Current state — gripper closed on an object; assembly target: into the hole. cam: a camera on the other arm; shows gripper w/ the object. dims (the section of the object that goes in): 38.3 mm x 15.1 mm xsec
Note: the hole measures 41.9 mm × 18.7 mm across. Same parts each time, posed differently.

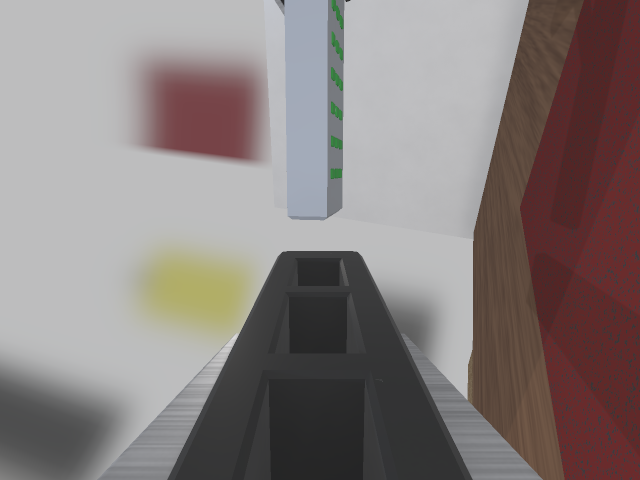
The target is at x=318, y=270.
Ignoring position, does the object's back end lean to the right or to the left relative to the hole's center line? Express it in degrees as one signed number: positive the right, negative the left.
0
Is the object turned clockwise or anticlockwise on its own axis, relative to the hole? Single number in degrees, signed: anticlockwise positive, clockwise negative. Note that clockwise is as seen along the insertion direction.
-11
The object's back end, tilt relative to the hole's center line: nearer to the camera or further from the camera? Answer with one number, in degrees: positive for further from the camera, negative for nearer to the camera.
0
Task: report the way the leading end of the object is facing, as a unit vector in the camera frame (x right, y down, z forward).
[0.00, 0.99, 0.17]

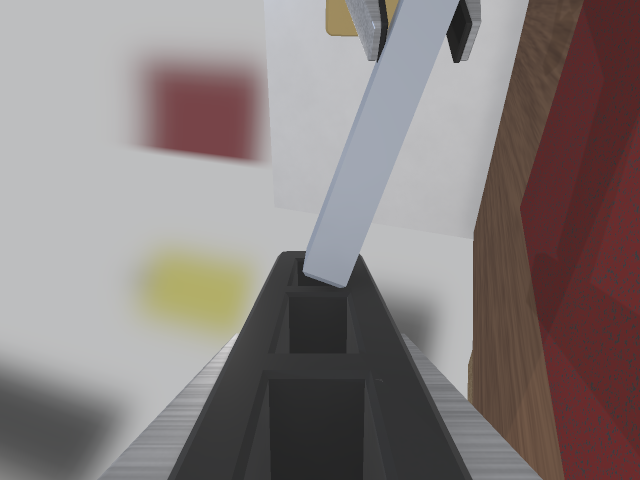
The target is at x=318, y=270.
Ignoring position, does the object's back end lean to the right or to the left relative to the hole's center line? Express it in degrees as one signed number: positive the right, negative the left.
20
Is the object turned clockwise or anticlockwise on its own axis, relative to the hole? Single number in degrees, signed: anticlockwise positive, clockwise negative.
0
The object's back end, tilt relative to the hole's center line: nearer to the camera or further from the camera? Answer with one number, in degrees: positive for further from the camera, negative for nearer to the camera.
0
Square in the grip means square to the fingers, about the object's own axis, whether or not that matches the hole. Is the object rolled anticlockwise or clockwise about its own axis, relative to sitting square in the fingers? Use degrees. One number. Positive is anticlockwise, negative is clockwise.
0
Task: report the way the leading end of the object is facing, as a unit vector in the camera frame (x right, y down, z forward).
[-0.35, 0.92, 0.17]

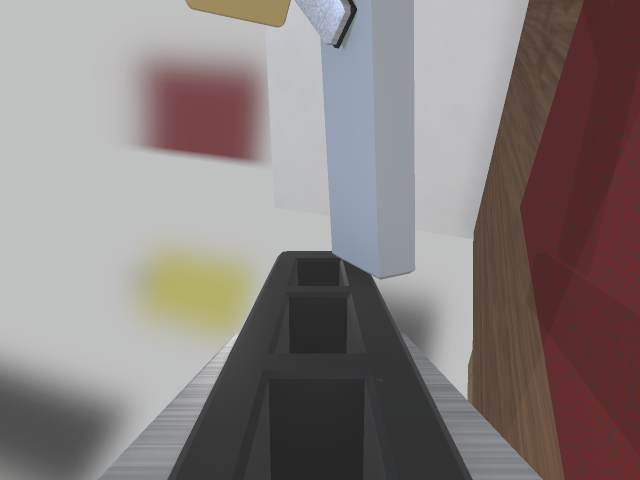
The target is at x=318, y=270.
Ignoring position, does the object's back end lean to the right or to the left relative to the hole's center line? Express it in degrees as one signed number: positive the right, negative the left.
-3
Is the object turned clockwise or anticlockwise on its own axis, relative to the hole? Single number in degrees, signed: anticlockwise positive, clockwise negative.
23
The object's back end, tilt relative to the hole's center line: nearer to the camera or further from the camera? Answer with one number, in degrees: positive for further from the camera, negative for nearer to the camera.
-4
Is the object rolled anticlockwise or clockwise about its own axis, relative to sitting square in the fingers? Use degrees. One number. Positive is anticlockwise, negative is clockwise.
-7
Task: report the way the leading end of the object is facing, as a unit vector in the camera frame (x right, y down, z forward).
[0.06, 0.97, 0.24]

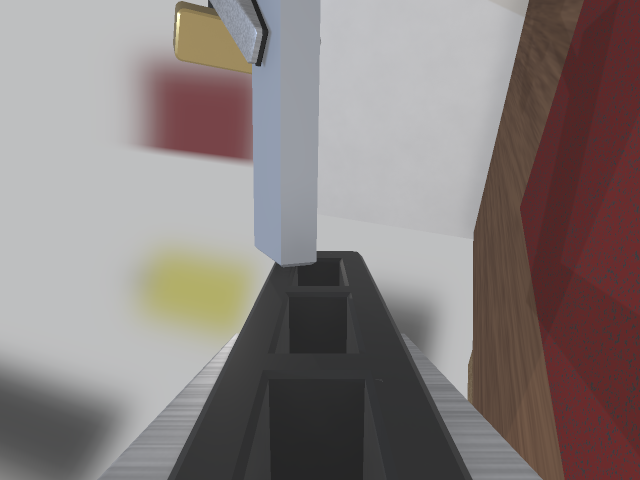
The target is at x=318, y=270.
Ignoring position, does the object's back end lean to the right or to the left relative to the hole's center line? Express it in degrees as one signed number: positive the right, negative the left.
1
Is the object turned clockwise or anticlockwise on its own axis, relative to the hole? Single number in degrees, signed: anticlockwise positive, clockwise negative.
24
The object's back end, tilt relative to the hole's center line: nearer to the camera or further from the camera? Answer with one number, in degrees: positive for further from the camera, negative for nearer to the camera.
-1
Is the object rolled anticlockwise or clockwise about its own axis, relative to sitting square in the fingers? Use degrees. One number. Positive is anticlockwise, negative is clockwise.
0
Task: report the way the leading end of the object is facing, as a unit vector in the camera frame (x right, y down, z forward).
[-0.02, 0.98, 0.19]

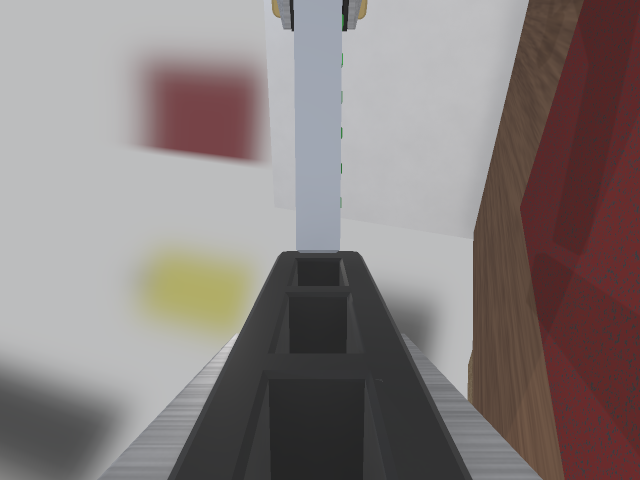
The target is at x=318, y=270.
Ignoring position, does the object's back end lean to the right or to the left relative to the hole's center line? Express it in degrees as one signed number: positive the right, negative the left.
0
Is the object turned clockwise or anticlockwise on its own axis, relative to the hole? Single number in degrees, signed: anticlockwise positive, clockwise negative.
0
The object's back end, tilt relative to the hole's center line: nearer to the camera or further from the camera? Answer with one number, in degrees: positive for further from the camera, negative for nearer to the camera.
0
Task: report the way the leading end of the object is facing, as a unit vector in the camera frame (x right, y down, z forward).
[0.00, 0.99, 0.17]

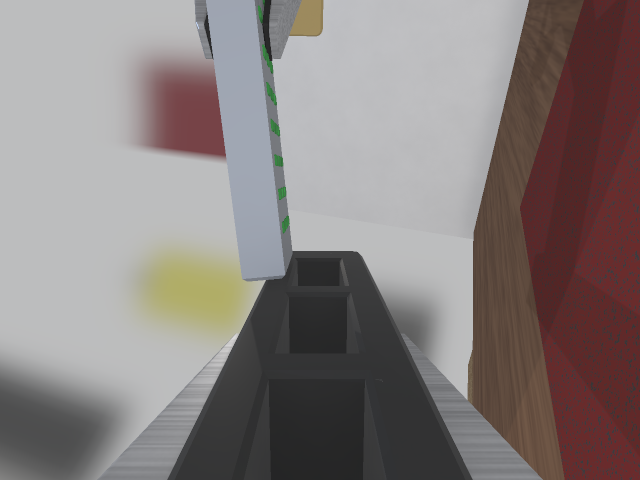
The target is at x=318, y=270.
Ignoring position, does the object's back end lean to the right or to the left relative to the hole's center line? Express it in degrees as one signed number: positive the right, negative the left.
-5
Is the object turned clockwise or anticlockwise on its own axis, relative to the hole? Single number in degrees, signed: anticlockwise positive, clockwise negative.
0
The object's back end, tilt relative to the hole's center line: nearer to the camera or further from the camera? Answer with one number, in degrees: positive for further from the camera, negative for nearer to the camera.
0
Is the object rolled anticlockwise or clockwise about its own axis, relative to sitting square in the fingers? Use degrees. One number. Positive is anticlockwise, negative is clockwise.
0
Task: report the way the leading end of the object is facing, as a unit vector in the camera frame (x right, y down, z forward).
[0.09, 0.98, 0.17]

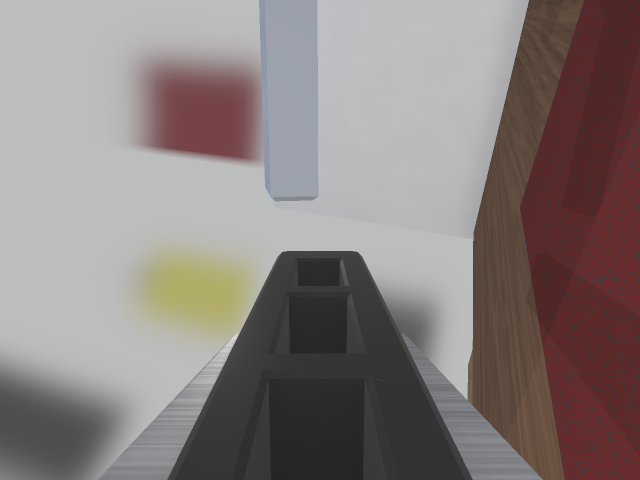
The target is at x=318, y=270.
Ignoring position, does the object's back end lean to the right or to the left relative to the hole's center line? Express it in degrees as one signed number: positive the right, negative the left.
0
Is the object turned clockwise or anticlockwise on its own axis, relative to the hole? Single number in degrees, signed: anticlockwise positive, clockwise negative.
10
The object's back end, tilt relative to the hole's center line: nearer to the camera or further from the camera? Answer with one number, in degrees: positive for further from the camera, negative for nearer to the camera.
-3
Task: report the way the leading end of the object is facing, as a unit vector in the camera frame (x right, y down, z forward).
[0.00, 0.98, 0.22]

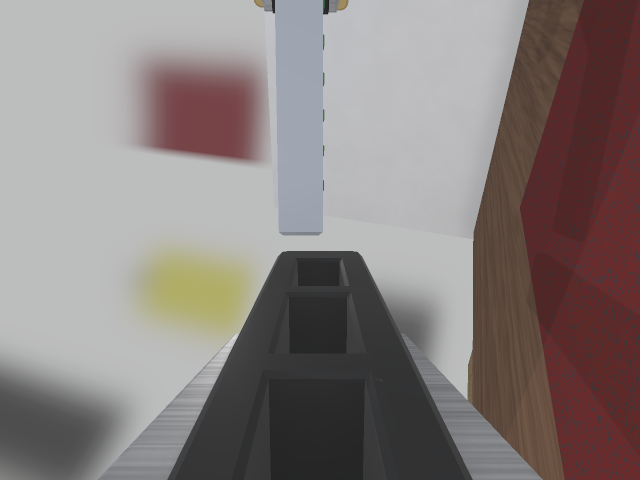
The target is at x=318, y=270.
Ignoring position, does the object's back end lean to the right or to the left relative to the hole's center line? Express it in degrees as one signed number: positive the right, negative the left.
0
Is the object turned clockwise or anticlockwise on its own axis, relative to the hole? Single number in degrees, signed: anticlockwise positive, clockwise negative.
2
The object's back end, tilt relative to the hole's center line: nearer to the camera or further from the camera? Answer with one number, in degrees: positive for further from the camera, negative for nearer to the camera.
0
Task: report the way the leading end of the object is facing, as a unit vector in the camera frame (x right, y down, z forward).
[0.00, 0.99, 0.17]
